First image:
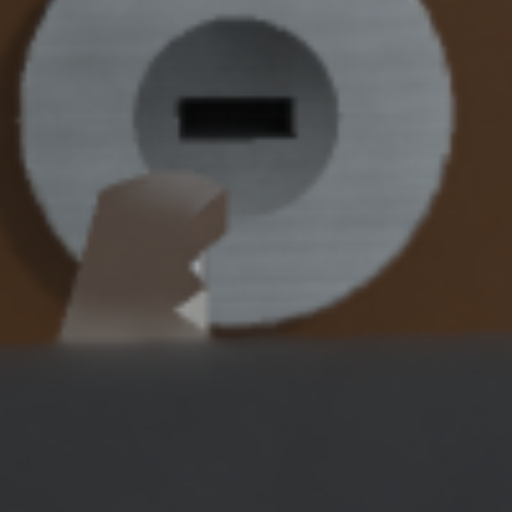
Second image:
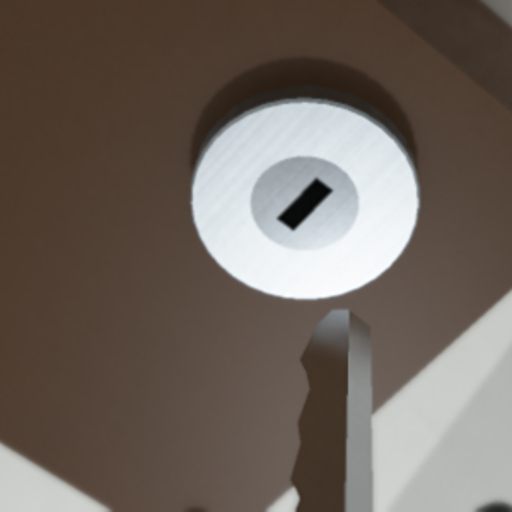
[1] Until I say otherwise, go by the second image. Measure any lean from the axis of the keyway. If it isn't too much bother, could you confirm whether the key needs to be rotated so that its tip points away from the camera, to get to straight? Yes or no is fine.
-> No
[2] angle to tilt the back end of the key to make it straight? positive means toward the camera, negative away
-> -6°
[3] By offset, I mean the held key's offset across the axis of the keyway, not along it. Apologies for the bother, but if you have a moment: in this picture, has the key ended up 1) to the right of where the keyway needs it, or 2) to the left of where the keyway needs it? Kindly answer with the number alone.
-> 1
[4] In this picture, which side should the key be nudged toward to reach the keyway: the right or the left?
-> It should be nudged toward the left.
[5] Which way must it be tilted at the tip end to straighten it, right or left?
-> left
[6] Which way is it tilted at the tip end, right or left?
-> right
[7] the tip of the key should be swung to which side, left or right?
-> left
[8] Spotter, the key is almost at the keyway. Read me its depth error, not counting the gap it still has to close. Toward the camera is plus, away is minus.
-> +2.5 mm
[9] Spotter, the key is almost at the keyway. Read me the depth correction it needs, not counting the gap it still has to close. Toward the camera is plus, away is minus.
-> -2.5 mm
